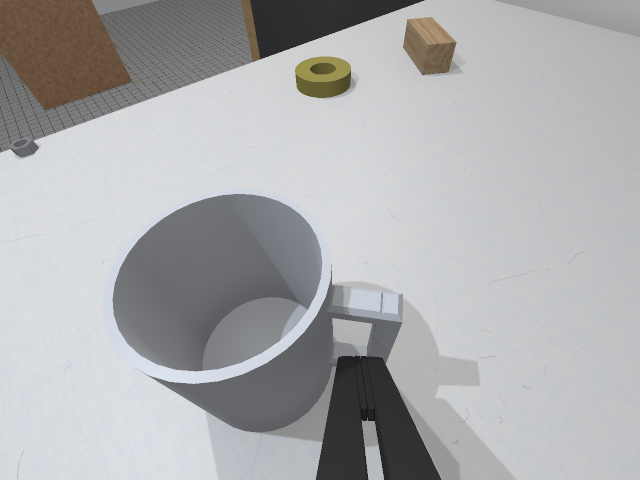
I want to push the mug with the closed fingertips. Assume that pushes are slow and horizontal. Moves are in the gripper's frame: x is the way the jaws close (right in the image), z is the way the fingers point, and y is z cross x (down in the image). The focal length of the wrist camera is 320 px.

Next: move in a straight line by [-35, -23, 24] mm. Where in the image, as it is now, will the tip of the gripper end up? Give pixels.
[284, 288]

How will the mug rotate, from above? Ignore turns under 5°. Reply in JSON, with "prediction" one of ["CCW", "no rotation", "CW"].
{"prediction": "CCW"}
